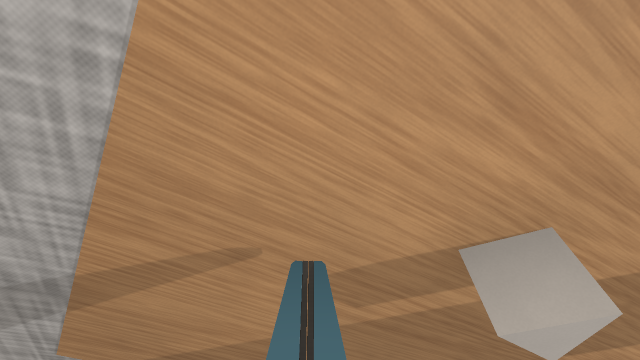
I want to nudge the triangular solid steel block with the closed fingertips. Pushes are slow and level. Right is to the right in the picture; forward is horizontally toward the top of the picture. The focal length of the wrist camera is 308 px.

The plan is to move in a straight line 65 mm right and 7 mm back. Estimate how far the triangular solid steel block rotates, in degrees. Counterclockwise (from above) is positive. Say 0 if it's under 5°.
0
